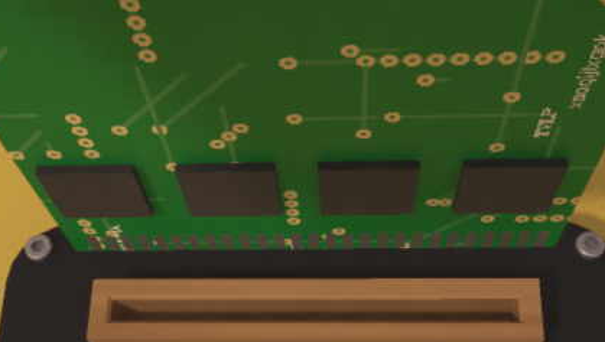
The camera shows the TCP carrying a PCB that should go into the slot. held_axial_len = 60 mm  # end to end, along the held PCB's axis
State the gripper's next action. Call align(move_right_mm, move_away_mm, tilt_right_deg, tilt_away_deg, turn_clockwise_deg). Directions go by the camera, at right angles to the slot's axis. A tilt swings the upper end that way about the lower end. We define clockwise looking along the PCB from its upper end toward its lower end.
align(-0.6, 0.3, 0, 0, 0)
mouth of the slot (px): (311, 308)
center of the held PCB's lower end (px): (310, 243)
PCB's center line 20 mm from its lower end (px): (301, 147)
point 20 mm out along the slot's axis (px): (305, 244)
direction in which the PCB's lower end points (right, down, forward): [0.06, 0.34, 0.94]
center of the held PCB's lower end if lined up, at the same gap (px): (305, 242)
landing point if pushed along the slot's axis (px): (316, 310)
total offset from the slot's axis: 0.7 mm
